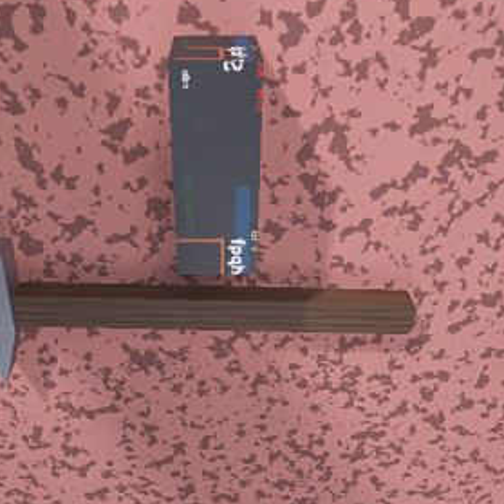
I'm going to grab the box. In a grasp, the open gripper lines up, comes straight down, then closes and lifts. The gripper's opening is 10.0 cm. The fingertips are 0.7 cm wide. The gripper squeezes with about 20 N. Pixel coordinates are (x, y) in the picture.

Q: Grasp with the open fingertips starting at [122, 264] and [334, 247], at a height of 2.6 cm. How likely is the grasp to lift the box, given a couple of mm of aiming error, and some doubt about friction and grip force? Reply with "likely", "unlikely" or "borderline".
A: borderline
